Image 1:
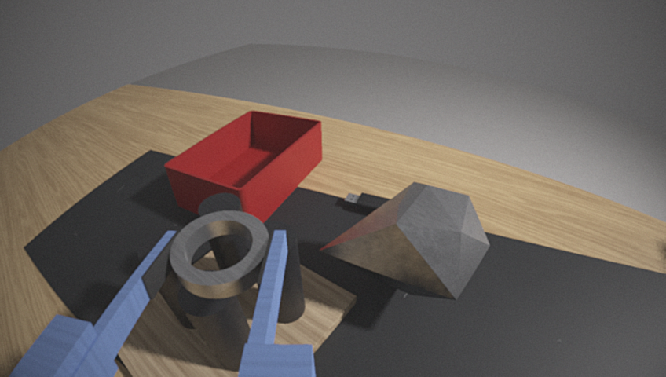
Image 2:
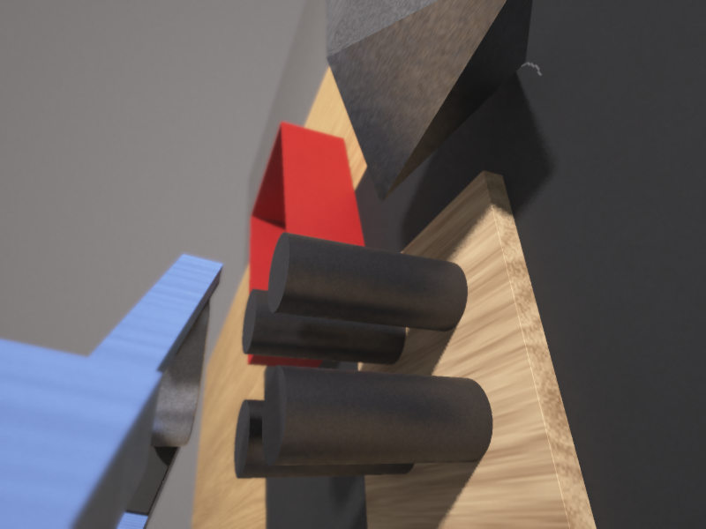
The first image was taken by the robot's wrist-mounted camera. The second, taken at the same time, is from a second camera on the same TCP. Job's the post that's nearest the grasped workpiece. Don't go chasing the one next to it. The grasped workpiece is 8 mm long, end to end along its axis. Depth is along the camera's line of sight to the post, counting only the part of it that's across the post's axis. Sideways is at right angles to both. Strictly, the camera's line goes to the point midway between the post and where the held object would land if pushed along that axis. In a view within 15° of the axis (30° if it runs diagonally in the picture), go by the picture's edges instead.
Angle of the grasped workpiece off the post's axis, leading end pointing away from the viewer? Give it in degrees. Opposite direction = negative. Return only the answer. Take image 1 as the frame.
0
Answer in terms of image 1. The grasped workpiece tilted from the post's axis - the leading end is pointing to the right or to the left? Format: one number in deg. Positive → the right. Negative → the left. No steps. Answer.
0
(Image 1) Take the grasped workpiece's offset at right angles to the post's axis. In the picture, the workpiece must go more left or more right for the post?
More left
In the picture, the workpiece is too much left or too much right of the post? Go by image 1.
Too much right
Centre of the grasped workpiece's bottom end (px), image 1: [223, 258]
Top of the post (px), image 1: [204, 292]
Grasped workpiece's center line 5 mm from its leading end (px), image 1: [219, 249]
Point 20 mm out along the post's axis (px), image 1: [190, 262]
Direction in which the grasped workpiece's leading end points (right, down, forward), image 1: [0.01, 0.81, 0.58]
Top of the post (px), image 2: [273, 413]
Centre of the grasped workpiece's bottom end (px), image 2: [196, 361]
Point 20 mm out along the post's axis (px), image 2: [195, 411]
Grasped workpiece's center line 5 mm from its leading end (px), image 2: [174, 360]
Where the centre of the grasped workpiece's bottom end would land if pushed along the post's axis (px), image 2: [285, 367]
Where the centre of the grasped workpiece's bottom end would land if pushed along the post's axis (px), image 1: [236, 292]
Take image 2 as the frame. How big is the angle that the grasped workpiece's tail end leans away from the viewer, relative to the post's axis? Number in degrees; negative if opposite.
0
